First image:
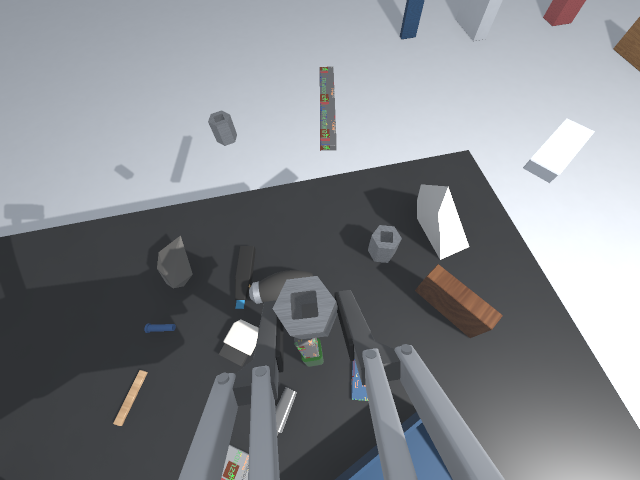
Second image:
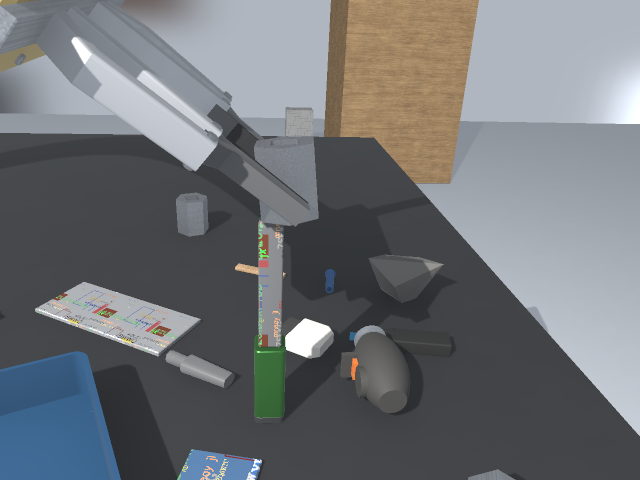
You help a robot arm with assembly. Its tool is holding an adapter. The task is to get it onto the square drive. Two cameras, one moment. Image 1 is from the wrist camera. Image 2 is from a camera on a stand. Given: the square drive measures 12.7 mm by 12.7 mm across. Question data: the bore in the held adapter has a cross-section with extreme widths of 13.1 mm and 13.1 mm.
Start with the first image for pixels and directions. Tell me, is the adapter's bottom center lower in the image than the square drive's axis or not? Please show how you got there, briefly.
Bottom at [312, 314], square drive at [303, 333]
Gap along the axis ≈ 5.0 mm
Pushed straight on, it lands at [313, 316]
Its miss has a component of 17.2 px toward the top of the picture
Scale that way ≈ 1.66 px/mm
Offset = 17.2 / 1.66 = 10.4 mm
Answer: No
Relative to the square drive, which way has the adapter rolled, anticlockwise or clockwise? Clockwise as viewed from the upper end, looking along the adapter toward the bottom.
Clockwise
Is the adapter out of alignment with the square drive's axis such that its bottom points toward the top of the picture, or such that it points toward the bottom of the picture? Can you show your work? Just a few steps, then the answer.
Bottom at [312, 314]
30 mm back along its center line: [305, 306]
If it were straight, that would be at [309, 300]
The difference has a component of 6.4 px toward the bottom of the picture
At about 1.92 px/mm, that's 6.4 / 1.92 = 3.3 mm
Its upper end leans asin(3.3 / 30) = 6° that way, so its bottom points toward the top of the picture
Answer: Up
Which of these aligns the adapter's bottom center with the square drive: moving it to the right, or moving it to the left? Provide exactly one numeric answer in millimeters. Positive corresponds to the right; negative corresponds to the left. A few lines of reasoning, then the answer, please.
Bottom at [312, 314], square drive at [303, 333]
Gap along the axis ≈ 5.0 mm
Pushed straight on, it lands at [313, 316]
Its miss has a component of 9.1 px to the right
Scale that way ≈ 1.63 px/mm
Offset = 9.1 / 1.63 = 5.6 mm
Answer: -5.6
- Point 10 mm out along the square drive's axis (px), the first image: [302, 330]
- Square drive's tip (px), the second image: [271, 219]
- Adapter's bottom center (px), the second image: [290, 215]
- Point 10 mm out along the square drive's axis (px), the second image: [271, 200]
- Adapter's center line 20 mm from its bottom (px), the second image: [287, 175]
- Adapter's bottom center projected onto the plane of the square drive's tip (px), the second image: [290, 224]
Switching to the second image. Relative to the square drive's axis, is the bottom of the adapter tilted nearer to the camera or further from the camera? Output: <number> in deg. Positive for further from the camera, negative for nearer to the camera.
-4
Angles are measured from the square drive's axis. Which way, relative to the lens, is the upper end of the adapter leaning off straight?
Away from the lens
